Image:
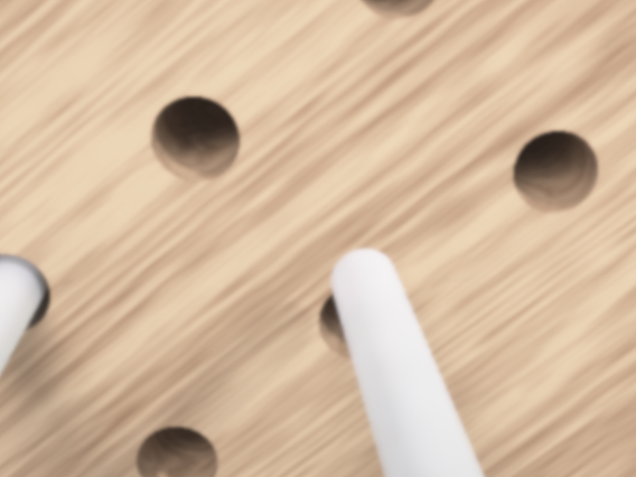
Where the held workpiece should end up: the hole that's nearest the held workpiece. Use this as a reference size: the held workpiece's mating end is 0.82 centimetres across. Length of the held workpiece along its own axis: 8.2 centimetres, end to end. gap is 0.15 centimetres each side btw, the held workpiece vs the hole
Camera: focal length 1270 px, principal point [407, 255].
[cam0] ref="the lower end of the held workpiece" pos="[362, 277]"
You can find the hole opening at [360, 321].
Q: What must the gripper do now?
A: Swing the held workpiece's tail end 6° left, pivoting on its leading end. Shift the held workpiece 9 mm farther from the camera. Then slide it straight in.
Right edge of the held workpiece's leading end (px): [391, 274]
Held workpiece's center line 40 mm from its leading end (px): [414, 422]
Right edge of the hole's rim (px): [401, 318]
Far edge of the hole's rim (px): [363, 359]
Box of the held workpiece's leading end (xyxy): [333, 249, 391, 304]
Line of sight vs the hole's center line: 23°
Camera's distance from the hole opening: 17.0 cm
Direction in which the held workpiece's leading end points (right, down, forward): [-0.16, -0.33, 0.93]
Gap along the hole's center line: 7 mm
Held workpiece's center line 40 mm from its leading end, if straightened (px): [374, 427]
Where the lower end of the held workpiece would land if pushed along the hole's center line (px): [361, 257]
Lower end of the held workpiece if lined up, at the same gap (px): [361, 343]
